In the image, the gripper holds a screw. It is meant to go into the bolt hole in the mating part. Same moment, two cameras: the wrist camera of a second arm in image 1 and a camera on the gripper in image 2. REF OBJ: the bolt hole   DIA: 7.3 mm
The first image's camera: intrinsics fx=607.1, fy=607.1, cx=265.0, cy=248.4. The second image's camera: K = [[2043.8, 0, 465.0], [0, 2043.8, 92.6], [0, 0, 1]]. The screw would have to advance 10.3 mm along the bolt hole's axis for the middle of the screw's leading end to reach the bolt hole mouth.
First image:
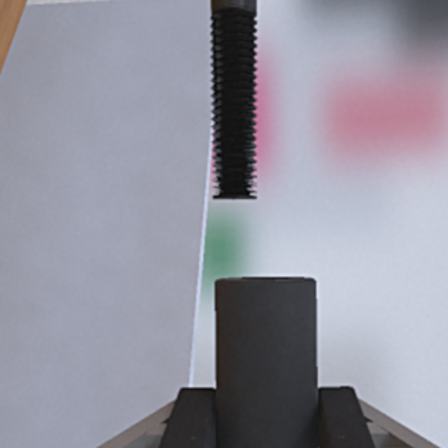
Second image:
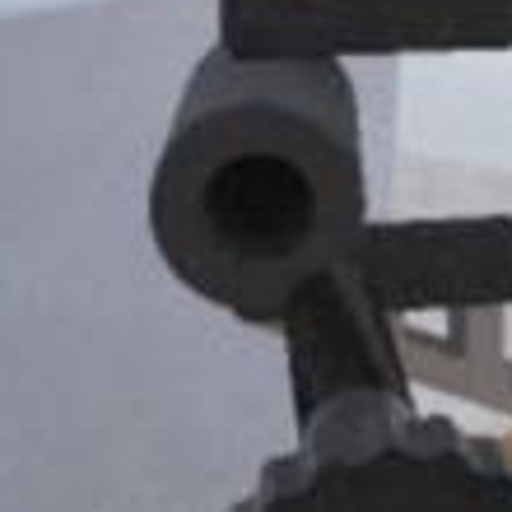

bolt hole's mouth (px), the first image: x=265, y=278
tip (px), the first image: x=234, y=199
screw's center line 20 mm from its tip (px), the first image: x=233, y=39
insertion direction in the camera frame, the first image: [0.01, 1.00, 0.00]
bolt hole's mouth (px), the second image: x=257, y=208
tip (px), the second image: x=332, y=311
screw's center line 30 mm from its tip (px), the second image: x=374, y=499
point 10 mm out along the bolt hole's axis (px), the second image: x=252, y=249
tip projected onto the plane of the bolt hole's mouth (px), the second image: x=331, y=265
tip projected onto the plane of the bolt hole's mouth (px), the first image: x=235, y=280
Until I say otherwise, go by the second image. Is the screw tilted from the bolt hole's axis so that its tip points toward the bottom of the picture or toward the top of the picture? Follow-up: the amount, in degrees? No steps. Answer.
0°
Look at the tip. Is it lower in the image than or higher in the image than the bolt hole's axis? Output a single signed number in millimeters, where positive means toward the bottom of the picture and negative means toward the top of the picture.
3.8
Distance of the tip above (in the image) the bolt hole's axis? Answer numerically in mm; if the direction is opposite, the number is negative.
-3.8
